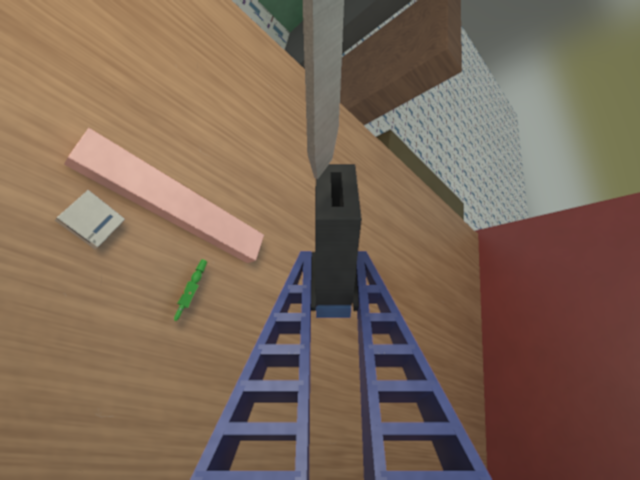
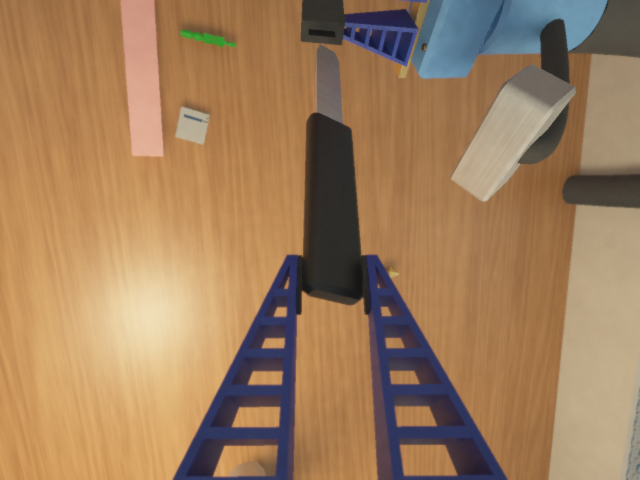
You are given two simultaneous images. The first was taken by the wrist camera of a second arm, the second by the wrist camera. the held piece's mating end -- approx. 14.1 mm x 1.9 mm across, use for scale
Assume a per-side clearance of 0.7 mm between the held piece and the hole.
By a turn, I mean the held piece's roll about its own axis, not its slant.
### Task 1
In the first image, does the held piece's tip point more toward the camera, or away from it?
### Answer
away
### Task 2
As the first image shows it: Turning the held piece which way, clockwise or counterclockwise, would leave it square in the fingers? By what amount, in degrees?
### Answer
counterclockwise, 29.6°
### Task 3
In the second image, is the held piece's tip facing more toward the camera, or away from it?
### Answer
away
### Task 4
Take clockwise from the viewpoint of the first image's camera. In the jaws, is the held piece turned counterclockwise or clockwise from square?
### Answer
clockwise
